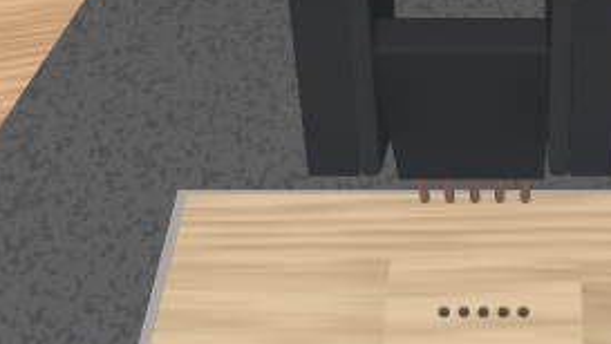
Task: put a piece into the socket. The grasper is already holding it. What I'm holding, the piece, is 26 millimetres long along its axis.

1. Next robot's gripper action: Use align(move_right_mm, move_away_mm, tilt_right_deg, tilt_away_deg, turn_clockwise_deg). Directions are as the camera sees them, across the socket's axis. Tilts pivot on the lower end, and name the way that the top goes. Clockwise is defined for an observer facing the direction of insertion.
align(0.0, 0.0, 0, 0, 0)

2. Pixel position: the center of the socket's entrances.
[483, 311]

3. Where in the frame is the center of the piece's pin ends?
[475, 199]

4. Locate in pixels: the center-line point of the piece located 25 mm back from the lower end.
[462, 41]

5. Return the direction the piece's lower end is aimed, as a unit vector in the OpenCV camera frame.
[0.00, 0.57, 0.82]

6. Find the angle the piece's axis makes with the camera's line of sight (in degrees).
30°

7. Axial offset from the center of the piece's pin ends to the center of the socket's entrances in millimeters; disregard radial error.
29 mm

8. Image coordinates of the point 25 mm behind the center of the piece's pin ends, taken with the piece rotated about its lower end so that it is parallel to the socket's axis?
[462, 40]

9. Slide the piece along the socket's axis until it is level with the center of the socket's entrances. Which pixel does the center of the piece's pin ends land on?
[483, 311]
